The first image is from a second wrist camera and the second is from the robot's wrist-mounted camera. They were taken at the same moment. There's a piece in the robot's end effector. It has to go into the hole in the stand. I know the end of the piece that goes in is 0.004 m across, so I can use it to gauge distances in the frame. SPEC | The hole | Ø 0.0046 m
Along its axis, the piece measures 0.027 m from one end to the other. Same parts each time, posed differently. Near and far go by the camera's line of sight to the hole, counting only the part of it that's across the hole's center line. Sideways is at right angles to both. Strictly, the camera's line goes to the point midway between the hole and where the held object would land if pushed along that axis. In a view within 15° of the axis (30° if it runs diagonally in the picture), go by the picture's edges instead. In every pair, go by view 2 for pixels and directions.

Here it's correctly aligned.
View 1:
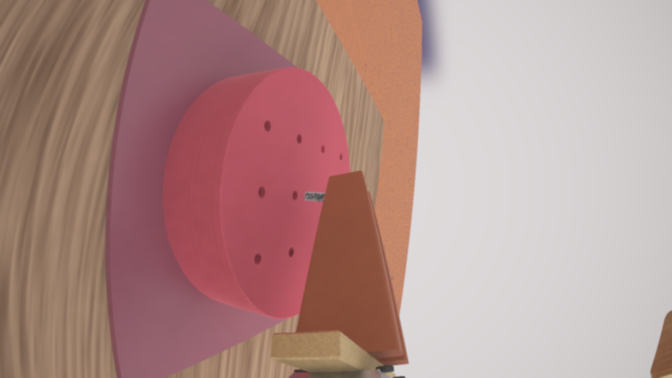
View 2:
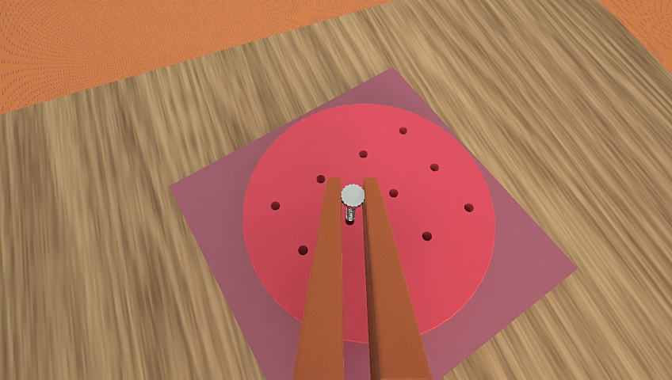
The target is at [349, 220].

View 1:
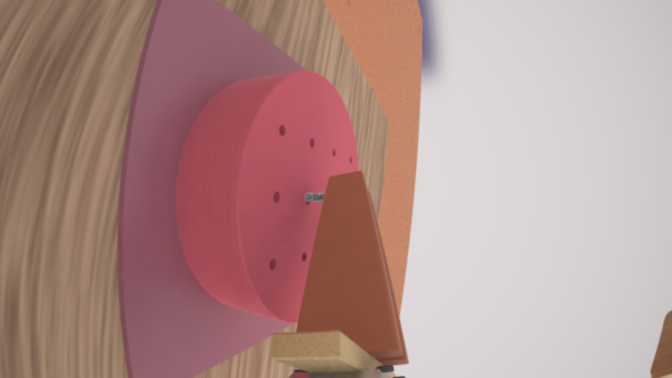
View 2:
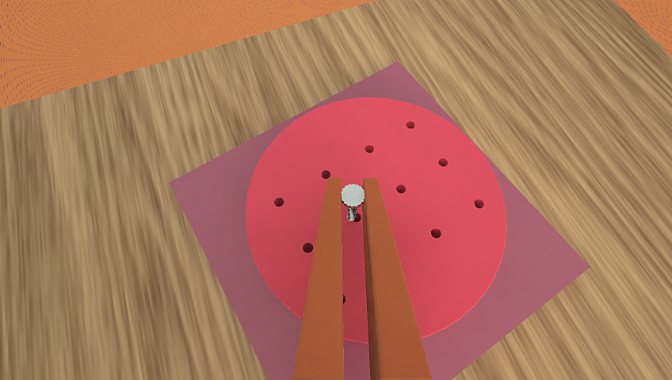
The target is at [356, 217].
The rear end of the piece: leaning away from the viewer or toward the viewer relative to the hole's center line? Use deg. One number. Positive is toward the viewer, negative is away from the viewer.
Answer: 0
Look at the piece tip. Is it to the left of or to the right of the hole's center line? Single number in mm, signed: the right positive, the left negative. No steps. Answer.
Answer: -2.2
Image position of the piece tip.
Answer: [351, 217]

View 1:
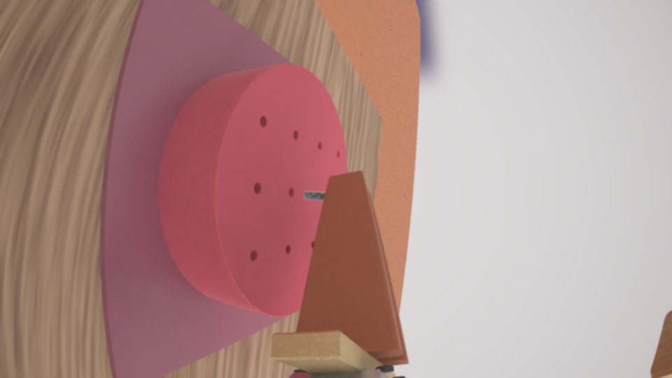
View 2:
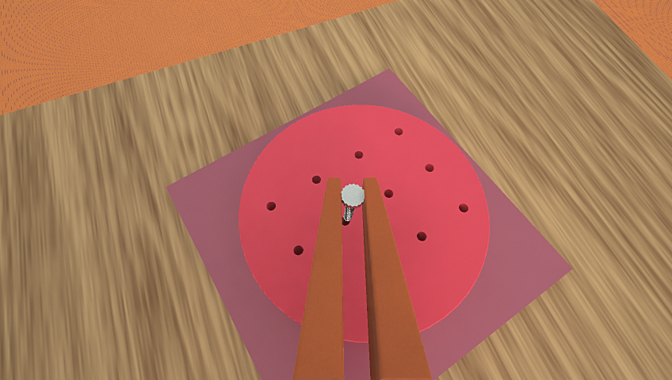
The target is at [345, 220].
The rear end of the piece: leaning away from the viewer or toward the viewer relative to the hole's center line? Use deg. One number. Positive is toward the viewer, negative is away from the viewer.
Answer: -1
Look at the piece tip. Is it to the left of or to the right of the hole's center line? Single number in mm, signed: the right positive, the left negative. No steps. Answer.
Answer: 1.1
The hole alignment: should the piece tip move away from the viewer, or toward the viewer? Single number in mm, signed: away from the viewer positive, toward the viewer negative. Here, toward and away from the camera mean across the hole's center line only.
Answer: 0.3
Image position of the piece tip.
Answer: [347, 217]

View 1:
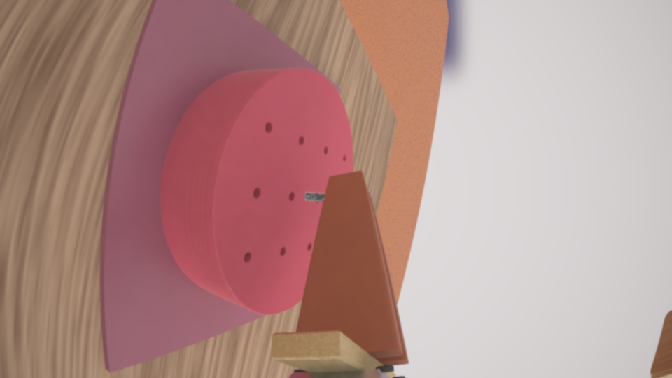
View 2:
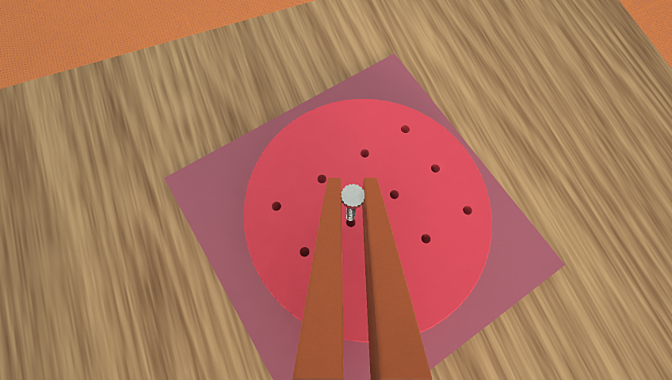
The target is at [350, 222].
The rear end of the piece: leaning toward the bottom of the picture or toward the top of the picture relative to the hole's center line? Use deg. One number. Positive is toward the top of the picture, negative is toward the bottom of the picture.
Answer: 6
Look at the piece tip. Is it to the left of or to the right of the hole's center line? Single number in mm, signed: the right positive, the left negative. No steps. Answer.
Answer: -0.8
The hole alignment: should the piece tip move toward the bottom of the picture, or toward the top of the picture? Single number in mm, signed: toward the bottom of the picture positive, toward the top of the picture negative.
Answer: 1.0
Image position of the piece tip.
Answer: [350, 216]

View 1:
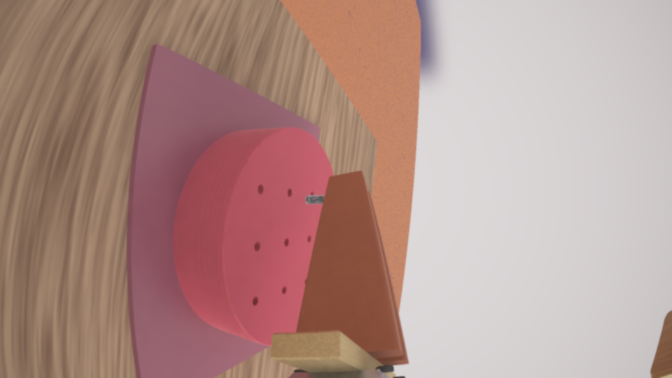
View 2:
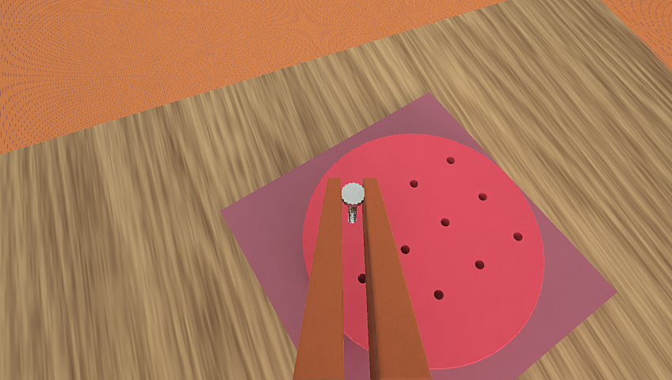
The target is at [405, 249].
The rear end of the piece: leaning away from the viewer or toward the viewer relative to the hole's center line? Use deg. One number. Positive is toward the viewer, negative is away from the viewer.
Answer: -3
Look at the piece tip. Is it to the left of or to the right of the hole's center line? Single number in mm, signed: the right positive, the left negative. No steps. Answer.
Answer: -28.8
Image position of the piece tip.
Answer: [352, 219]

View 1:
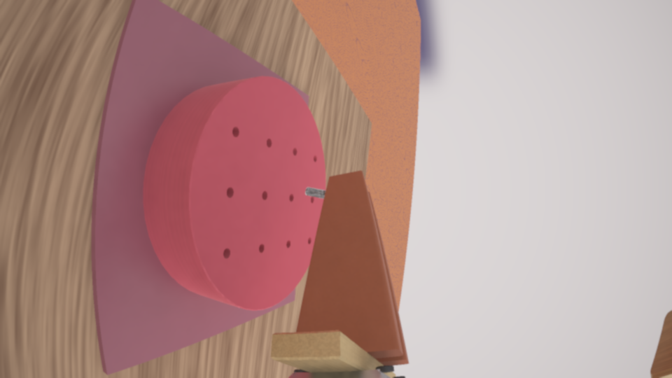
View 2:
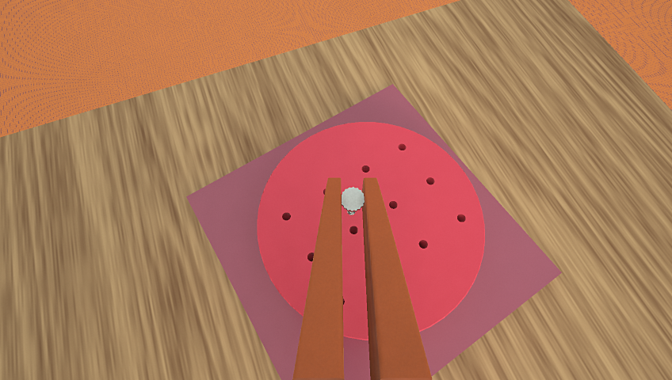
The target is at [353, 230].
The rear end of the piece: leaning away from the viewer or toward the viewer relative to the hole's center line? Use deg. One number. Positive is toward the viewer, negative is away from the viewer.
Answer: 9
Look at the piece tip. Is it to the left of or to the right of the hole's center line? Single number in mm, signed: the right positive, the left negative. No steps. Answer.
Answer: -2.6
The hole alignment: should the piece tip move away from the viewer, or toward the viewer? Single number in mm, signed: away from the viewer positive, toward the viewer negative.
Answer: -2.0
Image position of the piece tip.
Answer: [351, 211]
